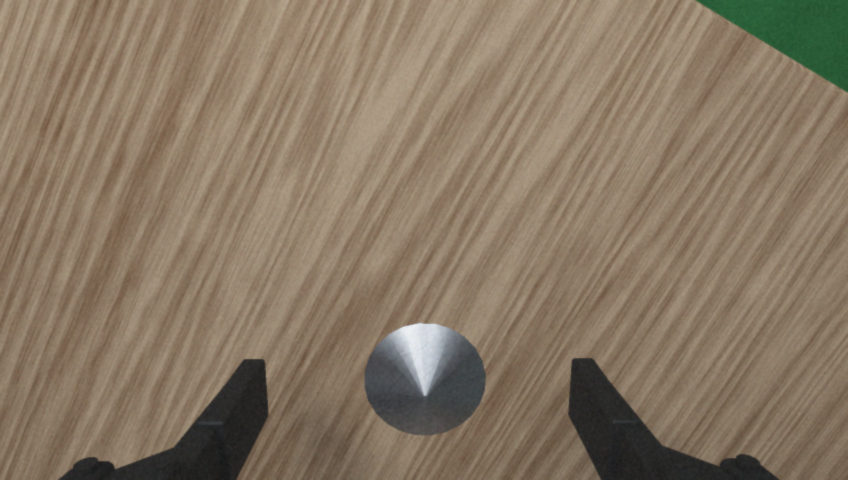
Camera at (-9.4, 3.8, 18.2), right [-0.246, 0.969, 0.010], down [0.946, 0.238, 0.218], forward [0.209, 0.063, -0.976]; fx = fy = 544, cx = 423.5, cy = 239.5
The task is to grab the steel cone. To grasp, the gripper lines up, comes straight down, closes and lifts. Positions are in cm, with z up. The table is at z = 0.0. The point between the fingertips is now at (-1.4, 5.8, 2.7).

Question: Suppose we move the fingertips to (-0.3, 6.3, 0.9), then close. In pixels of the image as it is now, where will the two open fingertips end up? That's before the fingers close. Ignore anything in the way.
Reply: (289, 395) and (560, 394)

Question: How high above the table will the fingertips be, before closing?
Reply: 0.9 cm

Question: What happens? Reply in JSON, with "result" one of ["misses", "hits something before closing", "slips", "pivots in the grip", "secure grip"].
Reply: {"result": "slips"}

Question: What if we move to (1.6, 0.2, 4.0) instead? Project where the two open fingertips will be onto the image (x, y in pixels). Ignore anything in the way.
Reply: (46, 460) and (370, 459)
